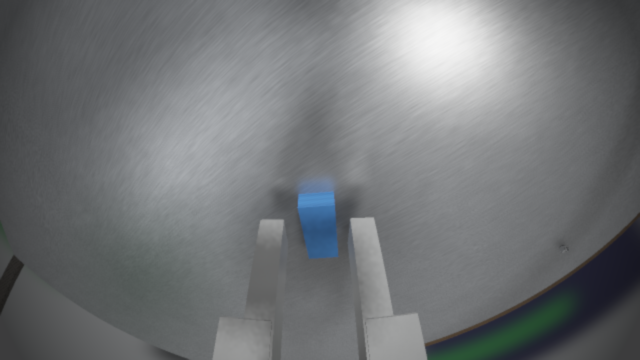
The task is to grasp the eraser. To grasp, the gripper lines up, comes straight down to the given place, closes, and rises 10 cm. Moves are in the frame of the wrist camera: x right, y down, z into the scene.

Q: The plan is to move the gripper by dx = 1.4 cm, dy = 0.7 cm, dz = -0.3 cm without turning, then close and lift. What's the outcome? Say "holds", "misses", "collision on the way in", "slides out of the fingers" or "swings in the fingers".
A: misses

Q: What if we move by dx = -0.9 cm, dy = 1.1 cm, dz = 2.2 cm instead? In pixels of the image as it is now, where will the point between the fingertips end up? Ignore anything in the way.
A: [305, 240]

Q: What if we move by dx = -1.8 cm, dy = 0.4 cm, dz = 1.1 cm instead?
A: [290, 233]
